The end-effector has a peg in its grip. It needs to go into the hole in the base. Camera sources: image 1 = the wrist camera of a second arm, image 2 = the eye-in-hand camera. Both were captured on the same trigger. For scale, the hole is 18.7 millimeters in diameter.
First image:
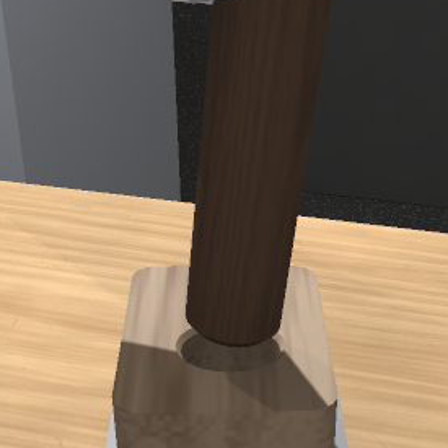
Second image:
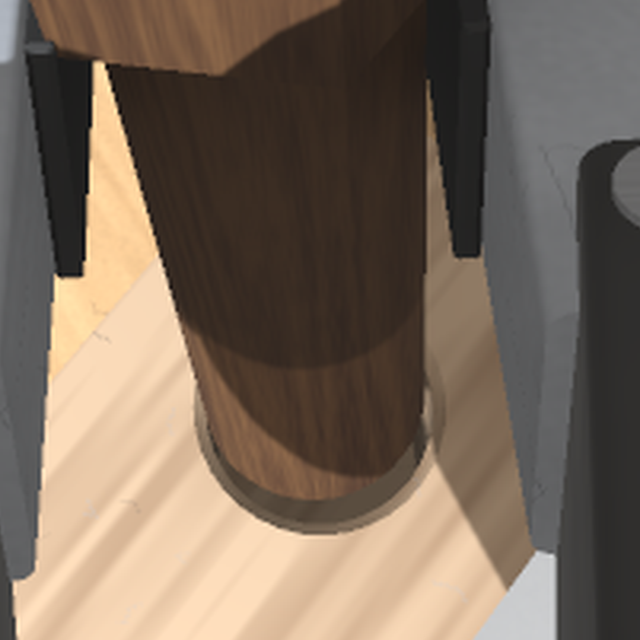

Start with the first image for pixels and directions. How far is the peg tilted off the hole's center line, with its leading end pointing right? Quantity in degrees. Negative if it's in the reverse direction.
-6.9
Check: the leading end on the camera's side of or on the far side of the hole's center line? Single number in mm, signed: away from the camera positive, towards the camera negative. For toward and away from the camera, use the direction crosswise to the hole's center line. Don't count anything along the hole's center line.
0.3
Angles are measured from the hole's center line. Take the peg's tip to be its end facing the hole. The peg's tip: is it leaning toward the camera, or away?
away
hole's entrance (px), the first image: (230, 345)
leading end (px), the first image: (232, 327)
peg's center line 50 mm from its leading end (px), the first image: (266, 46)
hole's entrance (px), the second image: (319, 404)
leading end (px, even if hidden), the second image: (315, 396)
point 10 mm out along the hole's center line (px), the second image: (320, 379)
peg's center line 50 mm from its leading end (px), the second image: (276, 122)
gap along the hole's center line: 3.5 mm
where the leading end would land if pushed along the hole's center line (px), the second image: (314, 405)
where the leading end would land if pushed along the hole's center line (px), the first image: (232, 344)
